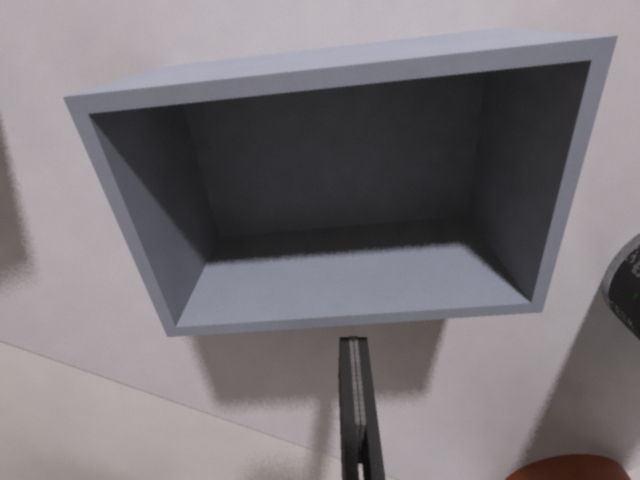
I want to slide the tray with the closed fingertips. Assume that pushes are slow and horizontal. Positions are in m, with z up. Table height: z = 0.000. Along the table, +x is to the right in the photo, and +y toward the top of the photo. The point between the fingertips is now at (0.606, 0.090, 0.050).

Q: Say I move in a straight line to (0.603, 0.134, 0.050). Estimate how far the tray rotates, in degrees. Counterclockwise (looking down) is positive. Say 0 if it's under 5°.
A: 0

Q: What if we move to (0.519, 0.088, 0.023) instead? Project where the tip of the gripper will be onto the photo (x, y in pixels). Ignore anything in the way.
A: (146, 309)

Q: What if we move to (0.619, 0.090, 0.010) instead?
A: (376, 288)

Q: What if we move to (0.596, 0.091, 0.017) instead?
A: (325, 296)

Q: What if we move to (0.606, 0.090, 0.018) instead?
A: (347, 299)

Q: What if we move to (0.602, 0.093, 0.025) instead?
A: (339, 302)

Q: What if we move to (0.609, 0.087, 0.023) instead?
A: (354, 312)

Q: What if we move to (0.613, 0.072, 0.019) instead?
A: (361, 329)
